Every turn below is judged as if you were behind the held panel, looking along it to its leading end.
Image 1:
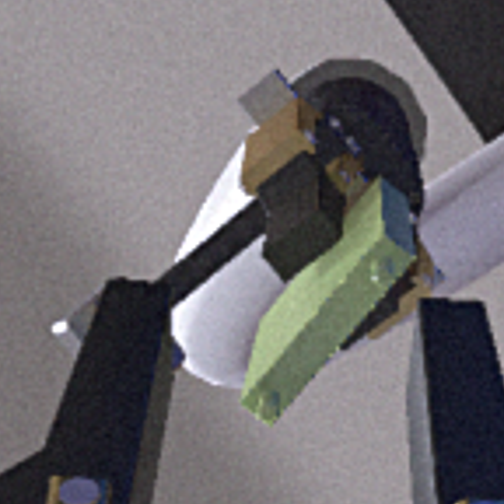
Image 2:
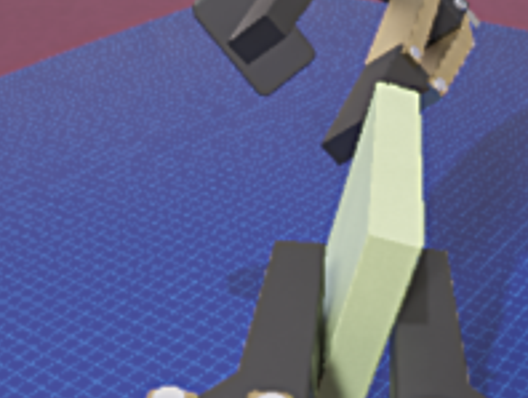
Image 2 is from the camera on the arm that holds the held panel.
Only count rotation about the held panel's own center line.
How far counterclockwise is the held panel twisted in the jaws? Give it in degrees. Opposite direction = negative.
-13
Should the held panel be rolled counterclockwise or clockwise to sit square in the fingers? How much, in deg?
13° counterclockwise
